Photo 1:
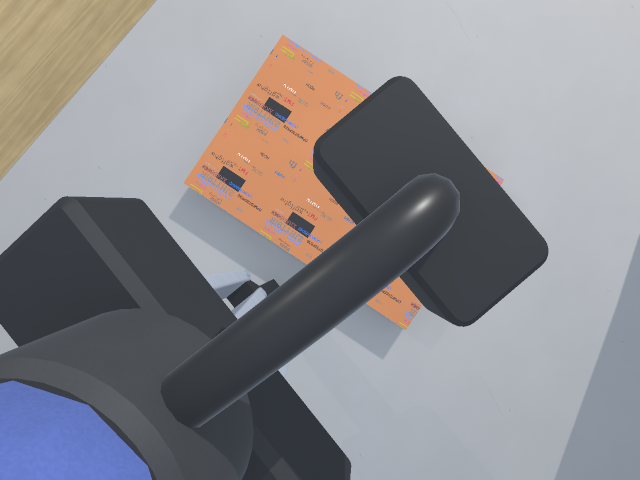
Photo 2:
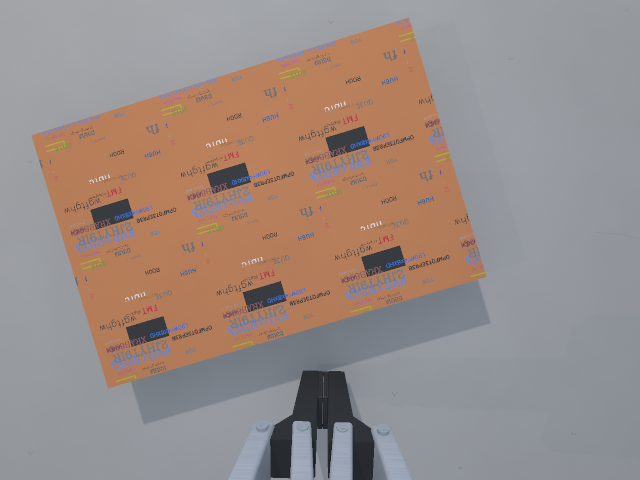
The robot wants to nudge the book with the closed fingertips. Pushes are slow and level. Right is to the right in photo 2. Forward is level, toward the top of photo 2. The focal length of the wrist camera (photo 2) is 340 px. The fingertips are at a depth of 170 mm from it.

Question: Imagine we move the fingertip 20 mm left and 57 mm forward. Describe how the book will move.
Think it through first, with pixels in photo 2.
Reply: The push goes from (323, 385) to (282, 272).
In photo 2, it goes mostly up.
The center of mass is at (260, 207).
The push's line passes through the center of mass.
Pushing up, through the center of mass, slides it with almost no turn.
Answer: It slides along with almost no turn.

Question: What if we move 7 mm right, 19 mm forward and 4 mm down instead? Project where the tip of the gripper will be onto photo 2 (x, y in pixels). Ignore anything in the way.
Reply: (337, 345)
